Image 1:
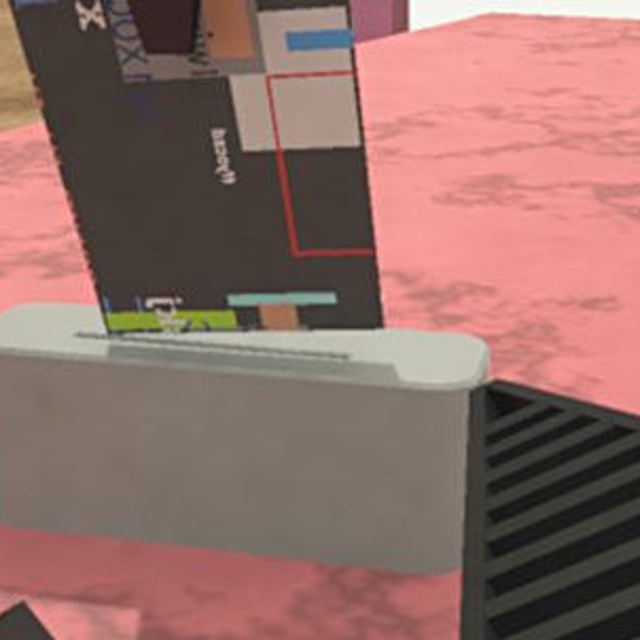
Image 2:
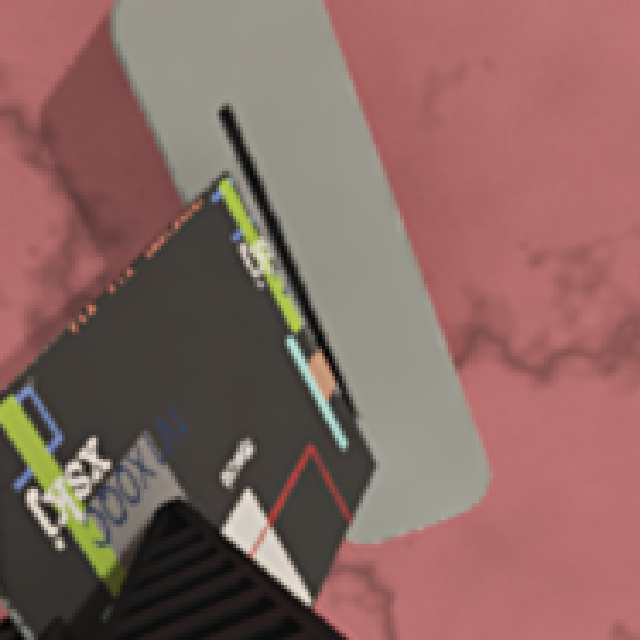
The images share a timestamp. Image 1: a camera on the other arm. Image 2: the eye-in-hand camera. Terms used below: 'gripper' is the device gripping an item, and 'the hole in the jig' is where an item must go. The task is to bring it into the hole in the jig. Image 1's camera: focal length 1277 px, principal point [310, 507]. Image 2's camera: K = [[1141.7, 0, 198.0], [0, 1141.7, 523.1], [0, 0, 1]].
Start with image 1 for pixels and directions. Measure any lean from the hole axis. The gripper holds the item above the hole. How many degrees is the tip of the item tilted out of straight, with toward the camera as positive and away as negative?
-18°

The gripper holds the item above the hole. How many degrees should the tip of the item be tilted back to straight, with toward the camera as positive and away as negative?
+18°

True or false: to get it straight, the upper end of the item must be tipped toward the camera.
False

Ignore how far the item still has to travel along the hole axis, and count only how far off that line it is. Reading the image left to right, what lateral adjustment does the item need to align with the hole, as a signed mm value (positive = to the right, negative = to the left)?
-6.7 mm

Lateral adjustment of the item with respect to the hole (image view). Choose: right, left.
Left

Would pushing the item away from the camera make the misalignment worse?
No

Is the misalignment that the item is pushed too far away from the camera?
No

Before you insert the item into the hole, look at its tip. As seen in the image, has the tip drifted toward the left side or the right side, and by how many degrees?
The right side, 8 degrees

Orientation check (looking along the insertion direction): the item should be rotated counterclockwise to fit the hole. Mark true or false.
False
